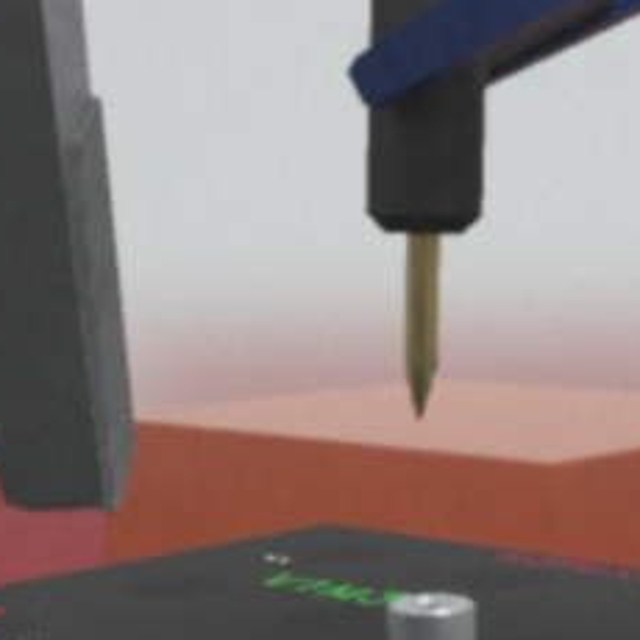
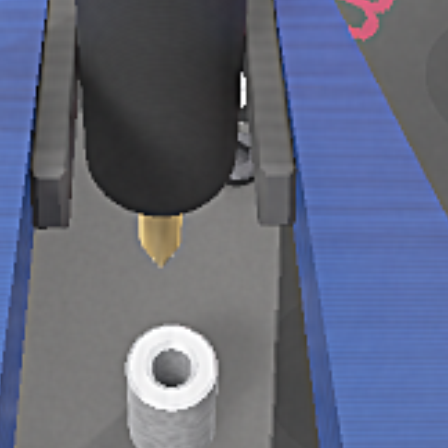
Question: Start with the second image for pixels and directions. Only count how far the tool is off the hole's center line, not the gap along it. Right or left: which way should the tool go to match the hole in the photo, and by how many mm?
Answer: Right, 0.9 mm

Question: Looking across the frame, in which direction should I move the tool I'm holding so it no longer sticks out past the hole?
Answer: To the right.

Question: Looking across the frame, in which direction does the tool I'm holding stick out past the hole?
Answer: To the left.

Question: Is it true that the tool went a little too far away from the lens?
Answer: Yes

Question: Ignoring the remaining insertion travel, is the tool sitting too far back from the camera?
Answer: Yes.

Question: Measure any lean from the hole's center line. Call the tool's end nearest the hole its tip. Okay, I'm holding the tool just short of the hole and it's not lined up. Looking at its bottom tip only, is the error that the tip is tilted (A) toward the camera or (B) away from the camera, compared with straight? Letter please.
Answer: B

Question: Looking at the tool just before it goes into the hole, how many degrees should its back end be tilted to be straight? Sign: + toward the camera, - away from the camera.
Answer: -2°
